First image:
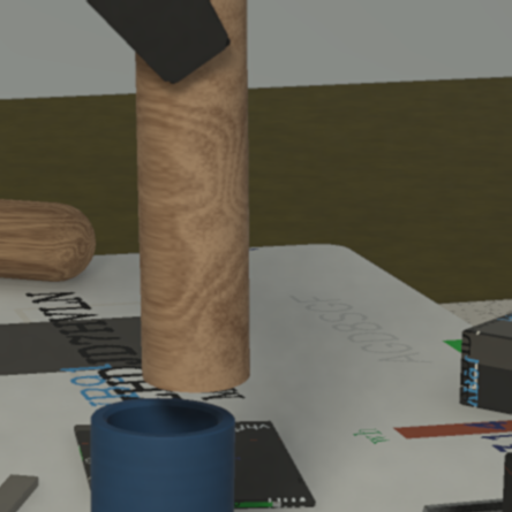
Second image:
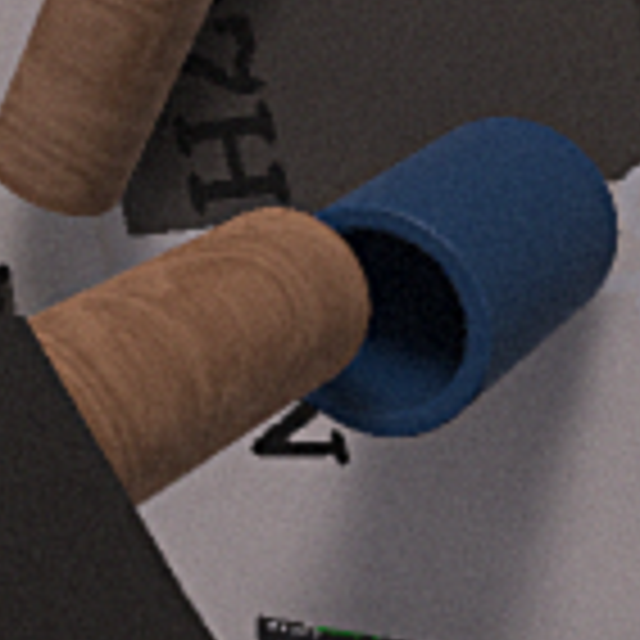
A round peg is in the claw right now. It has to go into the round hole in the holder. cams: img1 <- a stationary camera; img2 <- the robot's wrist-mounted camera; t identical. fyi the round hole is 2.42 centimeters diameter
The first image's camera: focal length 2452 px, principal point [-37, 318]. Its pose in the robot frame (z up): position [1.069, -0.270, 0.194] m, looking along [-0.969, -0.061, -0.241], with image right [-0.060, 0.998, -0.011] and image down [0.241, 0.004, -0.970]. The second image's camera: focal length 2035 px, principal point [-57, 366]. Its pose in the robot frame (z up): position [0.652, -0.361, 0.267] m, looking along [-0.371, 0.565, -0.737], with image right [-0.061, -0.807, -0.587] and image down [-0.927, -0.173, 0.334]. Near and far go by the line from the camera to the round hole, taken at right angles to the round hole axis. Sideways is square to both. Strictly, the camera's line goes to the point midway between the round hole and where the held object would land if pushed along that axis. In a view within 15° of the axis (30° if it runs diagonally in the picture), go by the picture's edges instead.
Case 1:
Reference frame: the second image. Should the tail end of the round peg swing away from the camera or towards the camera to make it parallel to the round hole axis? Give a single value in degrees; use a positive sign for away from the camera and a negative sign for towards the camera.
3.6
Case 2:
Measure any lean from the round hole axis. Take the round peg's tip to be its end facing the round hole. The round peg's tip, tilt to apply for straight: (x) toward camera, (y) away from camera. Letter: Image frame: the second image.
x
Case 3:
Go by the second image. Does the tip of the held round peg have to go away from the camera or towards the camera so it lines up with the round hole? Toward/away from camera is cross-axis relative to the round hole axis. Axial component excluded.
Towards
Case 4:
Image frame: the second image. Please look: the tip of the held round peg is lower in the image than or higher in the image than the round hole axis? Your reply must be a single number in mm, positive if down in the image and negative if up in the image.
-9.0
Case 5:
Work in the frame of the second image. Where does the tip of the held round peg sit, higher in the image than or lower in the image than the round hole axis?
Higher
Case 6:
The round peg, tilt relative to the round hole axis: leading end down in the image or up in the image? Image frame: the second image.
Down
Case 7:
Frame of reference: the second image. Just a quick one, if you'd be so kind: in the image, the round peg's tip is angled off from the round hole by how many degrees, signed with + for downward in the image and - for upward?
+1.7°
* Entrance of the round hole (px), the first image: [162, 416]
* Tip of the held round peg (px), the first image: [196, 374]
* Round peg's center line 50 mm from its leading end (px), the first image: [192, 145]
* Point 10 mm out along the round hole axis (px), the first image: [163, 372]
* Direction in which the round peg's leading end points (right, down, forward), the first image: [0.04, 0.95, 0.30]
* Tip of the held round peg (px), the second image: [281, 298]
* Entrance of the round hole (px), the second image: [372, 324]
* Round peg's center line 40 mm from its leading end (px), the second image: [118, 392]
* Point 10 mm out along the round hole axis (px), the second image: [336, 350]
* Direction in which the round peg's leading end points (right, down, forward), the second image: [0.57, -0.28, 0.77]
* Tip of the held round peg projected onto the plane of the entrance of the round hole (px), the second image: [322, 271]
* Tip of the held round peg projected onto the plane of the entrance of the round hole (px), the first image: [195, 424]
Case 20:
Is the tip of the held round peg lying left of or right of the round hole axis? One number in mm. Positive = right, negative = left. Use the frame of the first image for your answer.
7.0
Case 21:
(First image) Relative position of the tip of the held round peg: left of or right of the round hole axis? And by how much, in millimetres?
Right, 7.0 mm
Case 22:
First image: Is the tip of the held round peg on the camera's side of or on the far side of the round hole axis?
Camera's side
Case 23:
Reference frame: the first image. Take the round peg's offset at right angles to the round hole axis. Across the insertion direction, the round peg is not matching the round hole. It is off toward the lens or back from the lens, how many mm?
Toward the lens, 5.8 mm.
